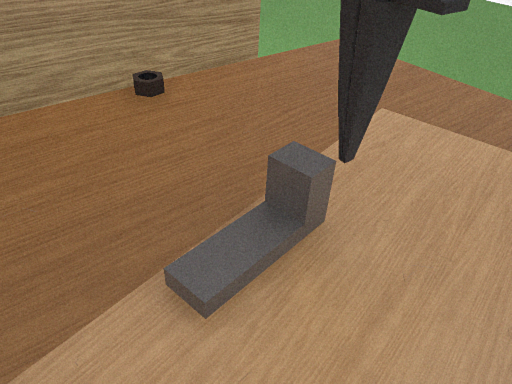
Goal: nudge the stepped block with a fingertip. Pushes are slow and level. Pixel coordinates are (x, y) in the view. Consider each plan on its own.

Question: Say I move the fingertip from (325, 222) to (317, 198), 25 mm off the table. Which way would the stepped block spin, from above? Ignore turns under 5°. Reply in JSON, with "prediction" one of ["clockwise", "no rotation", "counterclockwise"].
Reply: {"prediction": "counterclockwise"}

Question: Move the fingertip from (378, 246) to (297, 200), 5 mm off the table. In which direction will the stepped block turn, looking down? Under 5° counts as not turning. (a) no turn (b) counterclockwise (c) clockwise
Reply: b

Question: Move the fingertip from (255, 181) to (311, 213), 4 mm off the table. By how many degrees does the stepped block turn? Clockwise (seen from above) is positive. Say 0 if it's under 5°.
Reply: 30

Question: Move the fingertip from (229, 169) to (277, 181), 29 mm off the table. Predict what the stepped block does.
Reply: It slides, and turns clockwise by about 10° (seen from above).

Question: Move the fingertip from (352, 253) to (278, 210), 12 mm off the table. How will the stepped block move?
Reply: It slides, and turns counterclockwise by about 25° (seen from above).

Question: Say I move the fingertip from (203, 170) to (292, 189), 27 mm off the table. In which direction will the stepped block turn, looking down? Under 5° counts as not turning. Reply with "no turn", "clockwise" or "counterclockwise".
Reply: clockwise

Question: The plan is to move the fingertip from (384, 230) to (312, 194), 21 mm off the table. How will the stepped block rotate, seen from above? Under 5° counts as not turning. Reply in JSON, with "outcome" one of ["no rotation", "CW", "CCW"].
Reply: {"outcome": "CCW"}

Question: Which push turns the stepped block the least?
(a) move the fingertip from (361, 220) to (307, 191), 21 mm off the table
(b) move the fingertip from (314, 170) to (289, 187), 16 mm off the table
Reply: (b)

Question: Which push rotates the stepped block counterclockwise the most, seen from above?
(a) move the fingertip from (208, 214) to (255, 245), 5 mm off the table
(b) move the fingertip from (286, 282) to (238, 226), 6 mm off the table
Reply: (a)
